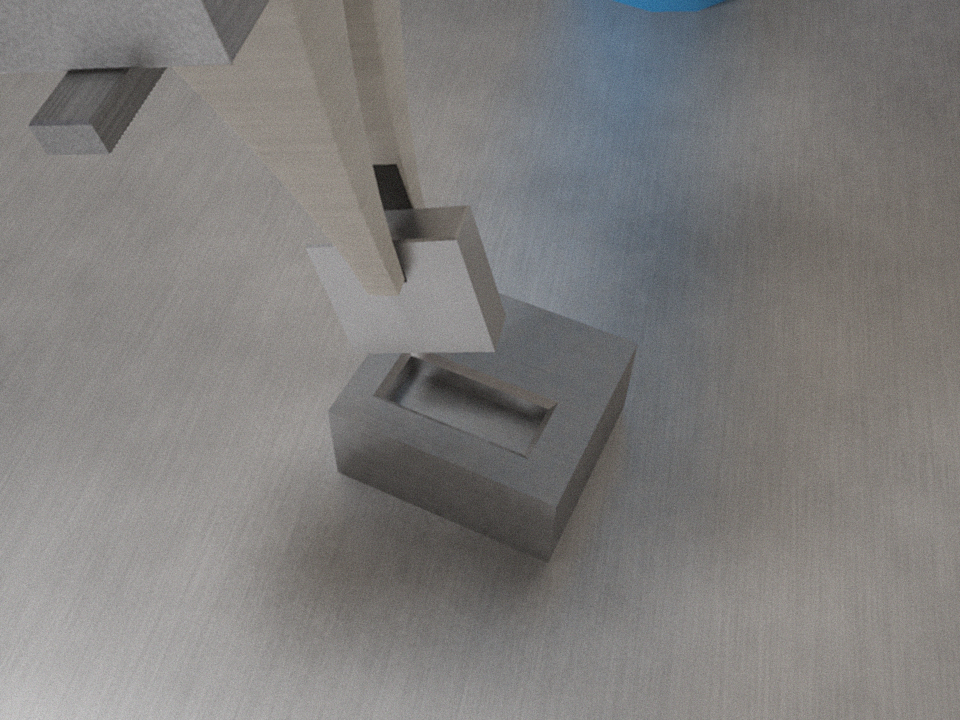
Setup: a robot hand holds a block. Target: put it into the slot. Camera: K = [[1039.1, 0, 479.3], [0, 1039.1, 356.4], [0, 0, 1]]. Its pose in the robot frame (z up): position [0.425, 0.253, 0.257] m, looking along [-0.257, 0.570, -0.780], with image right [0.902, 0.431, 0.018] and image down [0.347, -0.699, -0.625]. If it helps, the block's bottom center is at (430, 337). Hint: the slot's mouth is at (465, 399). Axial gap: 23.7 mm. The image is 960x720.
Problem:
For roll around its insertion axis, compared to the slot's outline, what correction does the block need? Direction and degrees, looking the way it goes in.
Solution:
Clockwise 12.3°
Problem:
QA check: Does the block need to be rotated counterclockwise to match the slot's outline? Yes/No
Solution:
No
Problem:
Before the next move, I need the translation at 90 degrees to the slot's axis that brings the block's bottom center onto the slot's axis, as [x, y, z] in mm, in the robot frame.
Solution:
[9.0, 2.1, 0.0]
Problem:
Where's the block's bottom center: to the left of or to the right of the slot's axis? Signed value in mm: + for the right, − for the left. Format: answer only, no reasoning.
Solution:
-9.0
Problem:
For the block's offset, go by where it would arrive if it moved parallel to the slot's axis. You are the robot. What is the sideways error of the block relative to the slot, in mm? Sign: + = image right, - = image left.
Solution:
-9.0 mm
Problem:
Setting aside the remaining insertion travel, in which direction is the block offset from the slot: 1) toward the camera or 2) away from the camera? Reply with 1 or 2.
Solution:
2
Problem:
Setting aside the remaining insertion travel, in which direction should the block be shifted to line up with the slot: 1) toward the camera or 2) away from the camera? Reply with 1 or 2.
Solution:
1
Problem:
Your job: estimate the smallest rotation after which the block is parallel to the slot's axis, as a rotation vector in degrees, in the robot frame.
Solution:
[0, 18, 0]
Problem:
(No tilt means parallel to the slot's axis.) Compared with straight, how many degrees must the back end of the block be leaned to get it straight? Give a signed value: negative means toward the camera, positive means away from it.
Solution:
-8.4°
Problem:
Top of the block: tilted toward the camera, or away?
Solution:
Away
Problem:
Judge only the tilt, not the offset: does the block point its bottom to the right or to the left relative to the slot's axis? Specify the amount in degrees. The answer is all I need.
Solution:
right, 15.5 deg
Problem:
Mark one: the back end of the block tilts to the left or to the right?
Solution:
left
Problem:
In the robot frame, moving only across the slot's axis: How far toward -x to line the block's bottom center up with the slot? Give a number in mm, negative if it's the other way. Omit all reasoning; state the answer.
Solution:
-9.0
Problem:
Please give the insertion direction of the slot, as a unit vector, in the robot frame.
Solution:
[0.00, 0.00, -1.00]
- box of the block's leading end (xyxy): [358, 320, 504, 353]
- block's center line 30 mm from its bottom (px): (394, 245)
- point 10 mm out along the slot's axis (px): (465, 376)
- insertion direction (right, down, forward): [-0.02, 0.62, 0.78]
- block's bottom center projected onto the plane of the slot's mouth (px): (432, 392)
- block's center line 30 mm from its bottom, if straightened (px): (428, 254)
